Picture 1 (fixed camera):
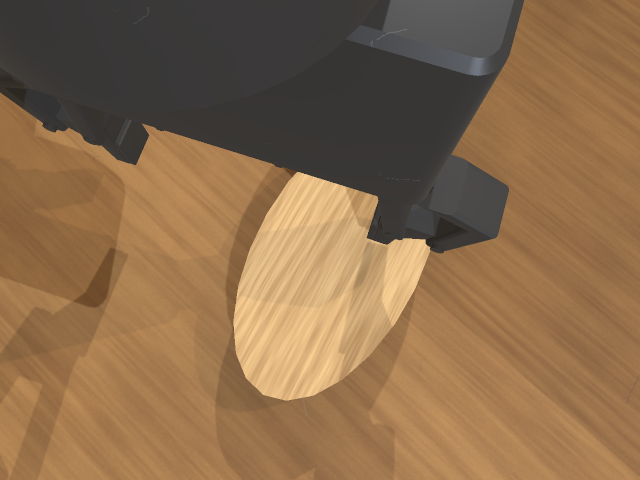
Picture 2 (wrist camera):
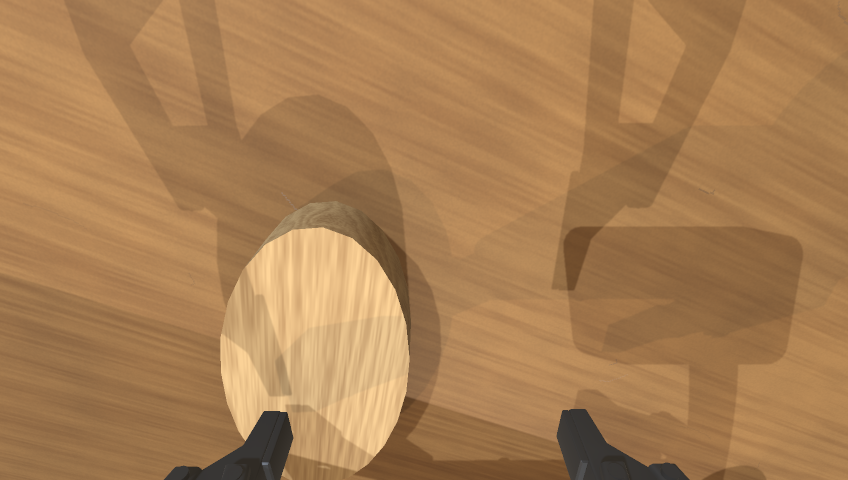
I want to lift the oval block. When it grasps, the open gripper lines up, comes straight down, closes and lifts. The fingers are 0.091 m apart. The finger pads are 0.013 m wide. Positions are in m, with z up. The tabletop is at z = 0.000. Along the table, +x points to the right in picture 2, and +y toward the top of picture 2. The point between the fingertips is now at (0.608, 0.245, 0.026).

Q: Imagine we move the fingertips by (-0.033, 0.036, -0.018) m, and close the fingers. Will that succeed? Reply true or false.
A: true
